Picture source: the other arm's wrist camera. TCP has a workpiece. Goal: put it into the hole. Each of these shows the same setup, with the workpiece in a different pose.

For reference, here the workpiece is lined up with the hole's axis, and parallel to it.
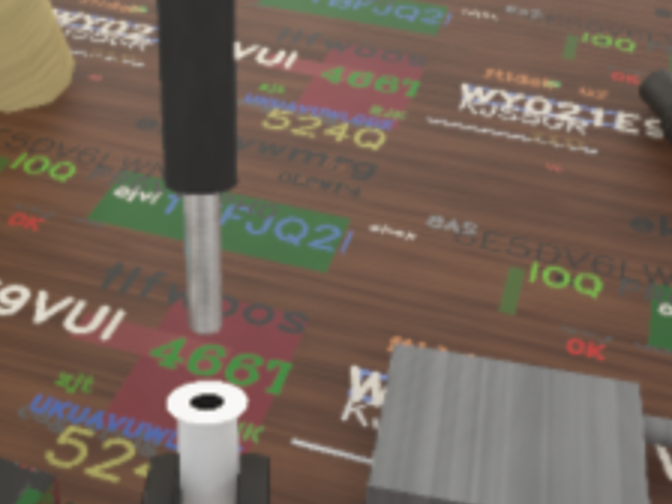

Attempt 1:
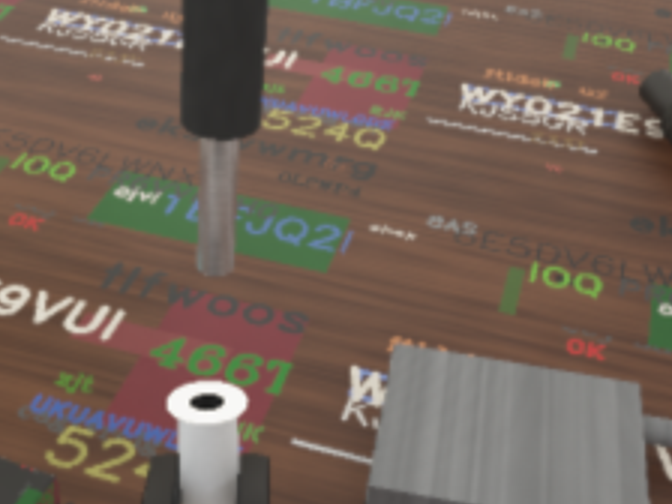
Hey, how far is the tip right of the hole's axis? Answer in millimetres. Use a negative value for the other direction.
1
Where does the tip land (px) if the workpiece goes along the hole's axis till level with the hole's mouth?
[218, 424]
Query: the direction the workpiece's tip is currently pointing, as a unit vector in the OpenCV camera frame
[-0.06, 0.80, 0.60]
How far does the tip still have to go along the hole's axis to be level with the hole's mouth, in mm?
20 mm

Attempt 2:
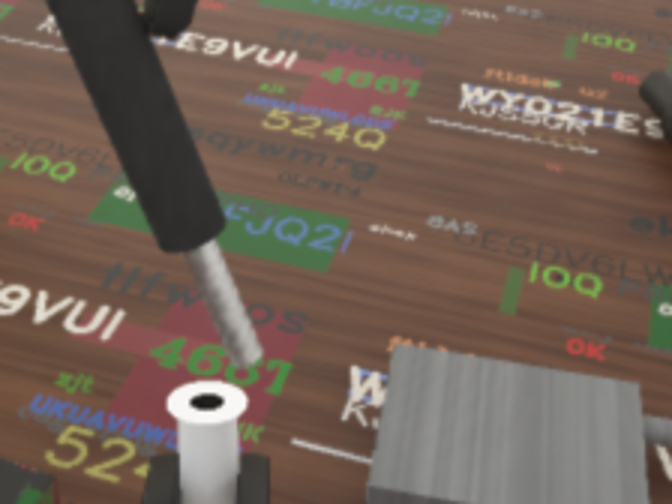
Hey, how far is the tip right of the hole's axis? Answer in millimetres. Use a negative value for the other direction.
5
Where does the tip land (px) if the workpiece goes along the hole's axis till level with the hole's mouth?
[248, 404]
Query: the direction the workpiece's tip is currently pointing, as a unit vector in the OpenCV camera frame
[0.33, 0.80, 0.51]
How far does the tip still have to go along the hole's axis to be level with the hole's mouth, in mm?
6 mm

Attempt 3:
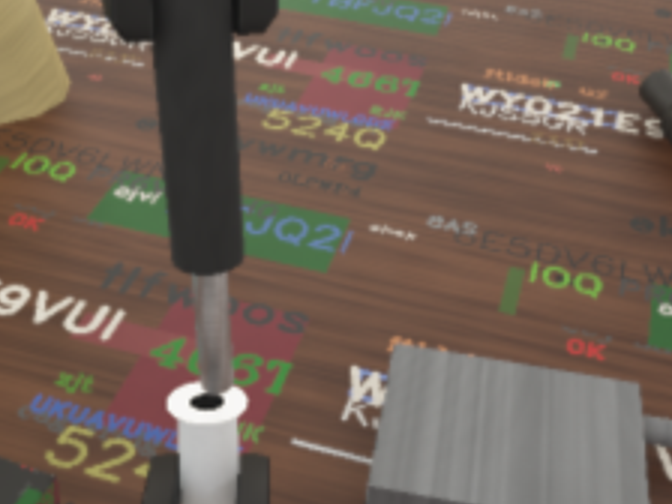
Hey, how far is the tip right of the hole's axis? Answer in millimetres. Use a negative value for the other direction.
1
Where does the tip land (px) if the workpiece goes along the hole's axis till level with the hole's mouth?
[217, 407]
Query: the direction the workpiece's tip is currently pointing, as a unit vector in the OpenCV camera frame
[0.03, 0.84, 0.54]
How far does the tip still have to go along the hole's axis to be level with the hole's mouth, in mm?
3 mm
